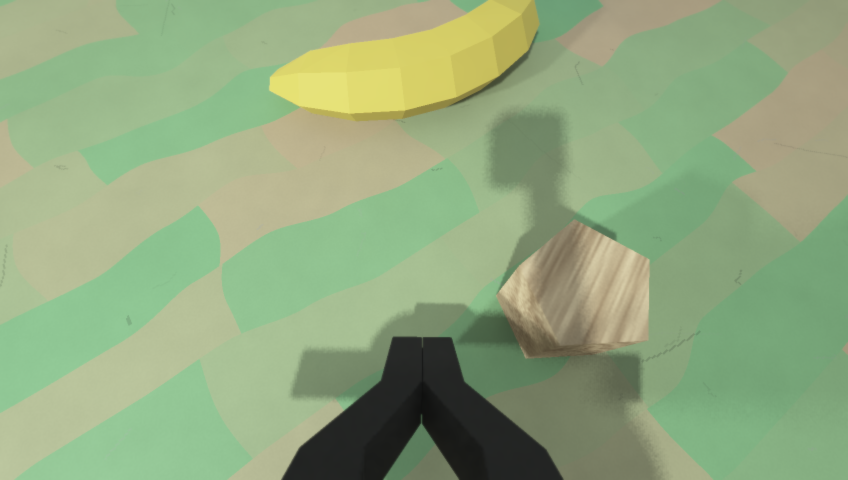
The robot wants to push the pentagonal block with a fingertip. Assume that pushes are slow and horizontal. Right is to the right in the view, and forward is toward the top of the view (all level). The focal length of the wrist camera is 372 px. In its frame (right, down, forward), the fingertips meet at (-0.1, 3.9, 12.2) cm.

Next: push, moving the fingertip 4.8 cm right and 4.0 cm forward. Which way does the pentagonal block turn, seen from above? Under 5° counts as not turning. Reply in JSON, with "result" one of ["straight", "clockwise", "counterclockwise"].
{"result": "clockwise"}

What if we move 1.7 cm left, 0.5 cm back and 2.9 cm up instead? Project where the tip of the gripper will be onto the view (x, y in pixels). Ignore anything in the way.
(357, 365)

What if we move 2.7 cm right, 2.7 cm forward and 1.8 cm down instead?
(488, 291)

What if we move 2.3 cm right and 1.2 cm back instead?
(494, 398)
